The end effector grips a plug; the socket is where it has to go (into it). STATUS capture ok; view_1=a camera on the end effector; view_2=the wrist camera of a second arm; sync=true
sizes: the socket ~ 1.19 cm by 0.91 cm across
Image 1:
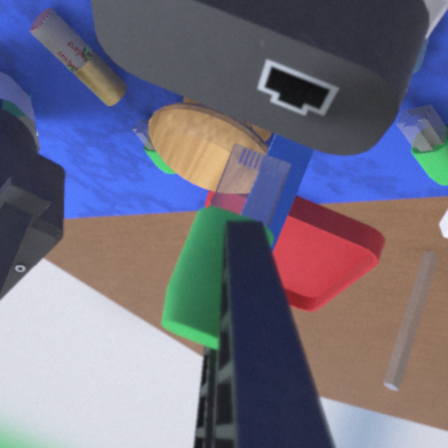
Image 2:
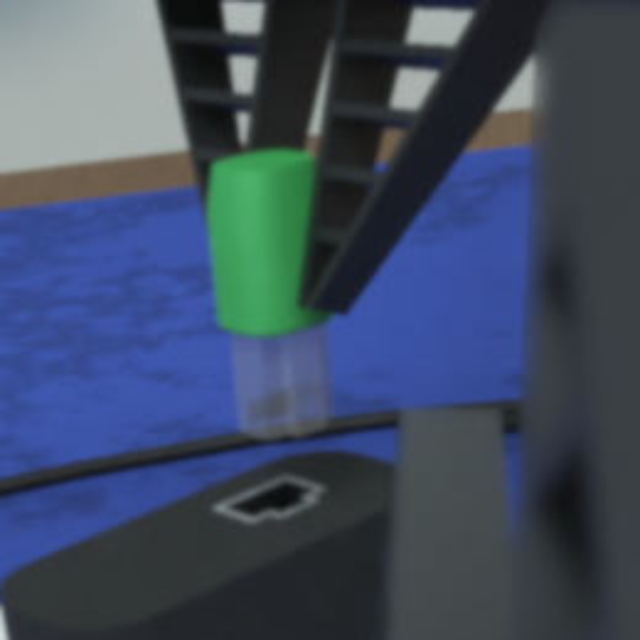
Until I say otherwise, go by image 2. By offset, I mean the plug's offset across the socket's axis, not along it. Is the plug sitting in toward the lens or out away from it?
in
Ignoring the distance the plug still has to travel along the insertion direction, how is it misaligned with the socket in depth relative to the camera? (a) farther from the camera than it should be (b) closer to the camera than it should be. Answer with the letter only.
b
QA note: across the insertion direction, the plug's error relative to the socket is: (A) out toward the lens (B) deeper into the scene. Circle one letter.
A
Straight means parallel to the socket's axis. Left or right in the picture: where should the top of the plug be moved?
Left
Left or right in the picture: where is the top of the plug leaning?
Right
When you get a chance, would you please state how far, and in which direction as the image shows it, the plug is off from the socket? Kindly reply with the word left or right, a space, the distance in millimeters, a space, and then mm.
right 4 mm
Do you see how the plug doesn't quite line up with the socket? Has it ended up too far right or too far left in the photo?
It's ended up too far right.
